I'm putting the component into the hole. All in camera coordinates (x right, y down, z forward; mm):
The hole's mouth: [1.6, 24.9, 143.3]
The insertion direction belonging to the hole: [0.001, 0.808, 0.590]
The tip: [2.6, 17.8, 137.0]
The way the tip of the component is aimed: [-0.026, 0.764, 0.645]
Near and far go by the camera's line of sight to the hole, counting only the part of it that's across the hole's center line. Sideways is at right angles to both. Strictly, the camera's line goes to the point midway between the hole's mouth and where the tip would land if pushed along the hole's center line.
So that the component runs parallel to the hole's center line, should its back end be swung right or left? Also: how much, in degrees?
left, 2 deg

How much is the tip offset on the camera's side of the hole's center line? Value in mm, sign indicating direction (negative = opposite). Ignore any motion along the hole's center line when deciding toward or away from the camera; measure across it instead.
1

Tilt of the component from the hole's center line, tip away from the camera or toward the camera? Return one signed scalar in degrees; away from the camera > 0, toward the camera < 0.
4

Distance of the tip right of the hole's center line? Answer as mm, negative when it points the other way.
1
